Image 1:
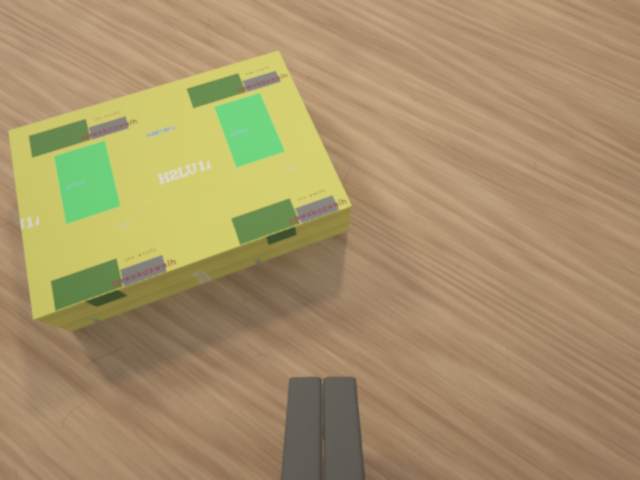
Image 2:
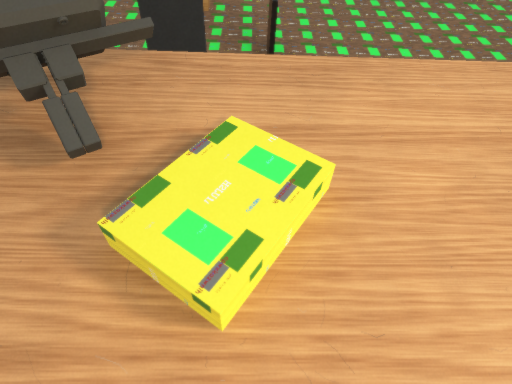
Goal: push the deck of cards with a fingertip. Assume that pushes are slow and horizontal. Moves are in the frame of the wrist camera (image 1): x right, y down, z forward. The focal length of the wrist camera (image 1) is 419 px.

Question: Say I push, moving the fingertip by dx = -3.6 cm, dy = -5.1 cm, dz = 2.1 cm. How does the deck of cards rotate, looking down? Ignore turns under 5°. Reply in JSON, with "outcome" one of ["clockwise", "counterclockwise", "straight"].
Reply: {"outcome": "straight"}

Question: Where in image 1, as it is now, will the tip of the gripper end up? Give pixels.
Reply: [209, 216]

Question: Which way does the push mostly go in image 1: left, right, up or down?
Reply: up
